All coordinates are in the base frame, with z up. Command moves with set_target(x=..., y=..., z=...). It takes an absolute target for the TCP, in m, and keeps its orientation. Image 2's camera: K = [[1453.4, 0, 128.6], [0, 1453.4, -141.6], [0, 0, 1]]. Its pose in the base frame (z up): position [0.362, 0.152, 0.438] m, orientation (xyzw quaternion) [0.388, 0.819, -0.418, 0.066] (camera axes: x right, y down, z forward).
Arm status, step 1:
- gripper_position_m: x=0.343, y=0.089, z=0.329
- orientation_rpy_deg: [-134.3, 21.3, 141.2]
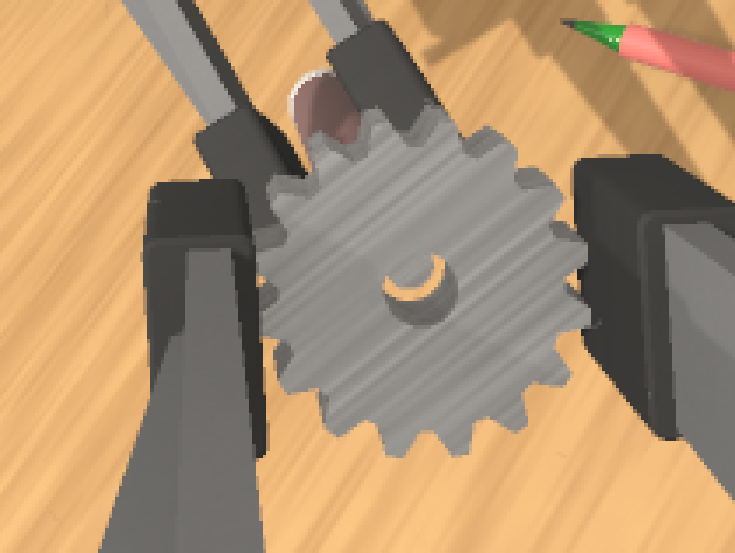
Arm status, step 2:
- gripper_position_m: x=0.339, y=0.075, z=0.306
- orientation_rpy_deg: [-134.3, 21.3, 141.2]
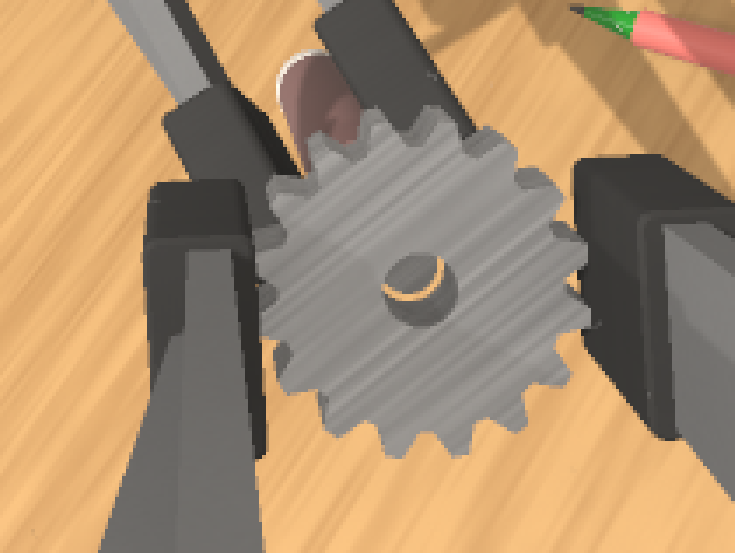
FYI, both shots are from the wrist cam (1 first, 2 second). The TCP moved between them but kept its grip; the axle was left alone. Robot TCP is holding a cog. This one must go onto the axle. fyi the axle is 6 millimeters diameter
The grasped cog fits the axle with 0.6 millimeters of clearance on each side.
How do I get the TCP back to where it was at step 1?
set_target(x=0.343, y=0.089, z=0.329)
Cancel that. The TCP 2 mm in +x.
set_target(x=0.341, y=0.075, z=0.306)
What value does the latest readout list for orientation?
[-134.3, 21.3, 141.2]
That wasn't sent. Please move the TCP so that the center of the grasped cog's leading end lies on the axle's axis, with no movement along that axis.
set_target(x=0.339, y=0.075, z=0.306)
